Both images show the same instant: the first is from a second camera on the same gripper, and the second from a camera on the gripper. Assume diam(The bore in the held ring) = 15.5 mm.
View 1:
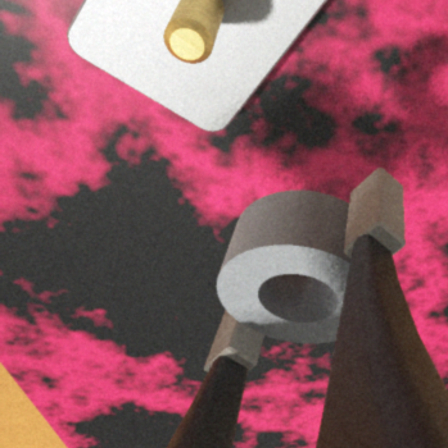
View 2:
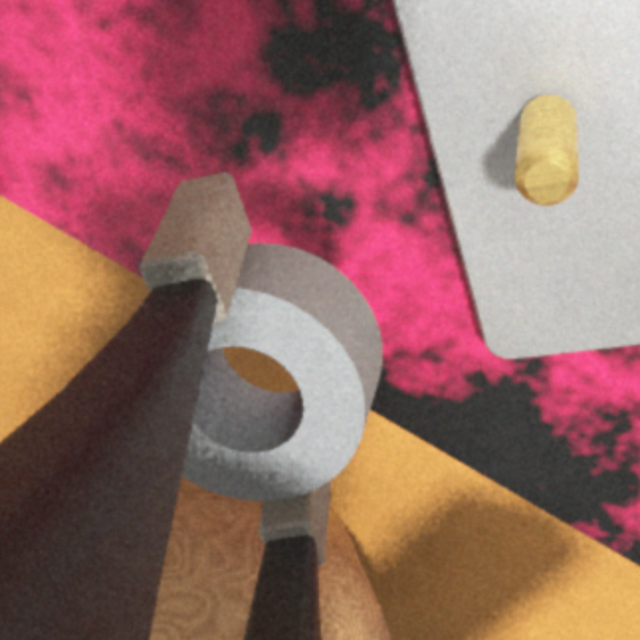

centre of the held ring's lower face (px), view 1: (309, 243)
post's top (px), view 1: (187, 44)
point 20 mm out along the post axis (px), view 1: (171, 82)
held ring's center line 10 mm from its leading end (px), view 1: (302, 279)
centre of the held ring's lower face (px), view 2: (274, 345)
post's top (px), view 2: (546, 182)
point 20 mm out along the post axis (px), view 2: (544, 241)
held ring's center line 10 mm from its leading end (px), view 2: (254, 380)
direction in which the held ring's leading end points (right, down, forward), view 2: [0.11, -0.43, 0.90]
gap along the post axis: 43 mm
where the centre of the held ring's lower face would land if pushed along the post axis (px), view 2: (339, 200)
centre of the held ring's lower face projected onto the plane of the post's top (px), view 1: (308, 139)

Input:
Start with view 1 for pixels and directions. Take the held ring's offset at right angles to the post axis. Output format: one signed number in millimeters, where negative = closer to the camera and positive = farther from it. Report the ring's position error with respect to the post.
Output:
19

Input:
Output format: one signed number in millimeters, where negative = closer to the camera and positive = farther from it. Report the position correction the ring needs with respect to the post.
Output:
-19

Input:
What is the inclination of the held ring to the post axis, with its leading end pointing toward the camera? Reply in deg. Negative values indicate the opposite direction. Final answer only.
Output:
6.8

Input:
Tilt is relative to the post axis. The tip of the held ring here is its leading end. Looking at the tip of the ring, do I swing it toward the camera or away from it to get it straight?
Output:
Away
